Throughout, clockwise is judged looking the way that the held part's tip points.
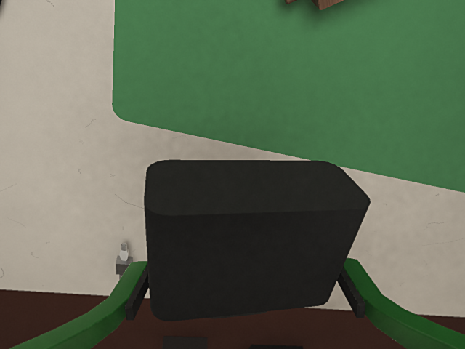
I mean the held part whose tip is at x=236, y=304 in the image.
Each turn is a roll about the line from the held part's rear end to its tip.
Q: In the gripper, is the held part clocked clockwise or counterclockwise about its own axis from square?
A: counterclockwise
